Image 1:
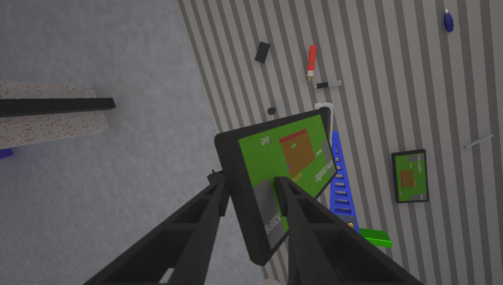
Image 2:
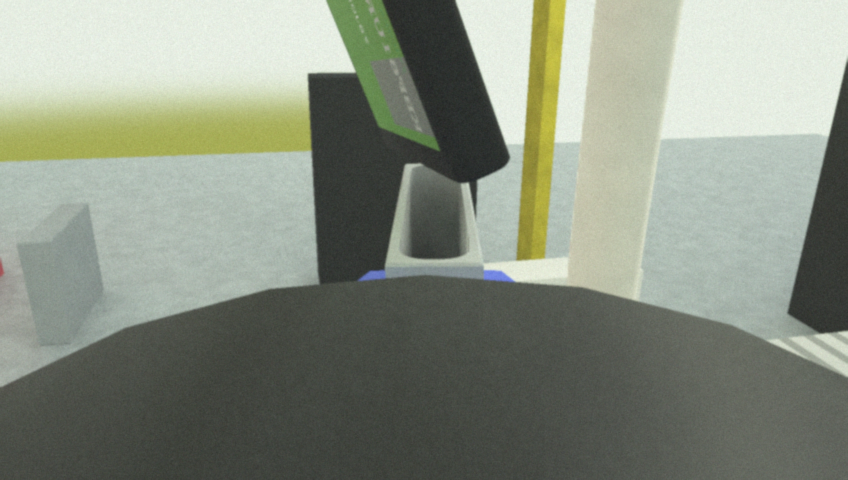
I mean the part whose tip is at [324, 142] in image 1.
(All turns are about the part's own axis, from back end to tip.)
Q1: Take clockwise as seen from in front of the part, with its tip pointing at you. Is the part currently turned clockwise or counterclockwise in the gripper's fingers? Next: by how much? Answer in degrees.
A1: 21° clockwise
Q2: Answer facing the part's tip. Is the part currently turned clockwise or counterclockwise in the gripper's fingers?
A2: Clockwise
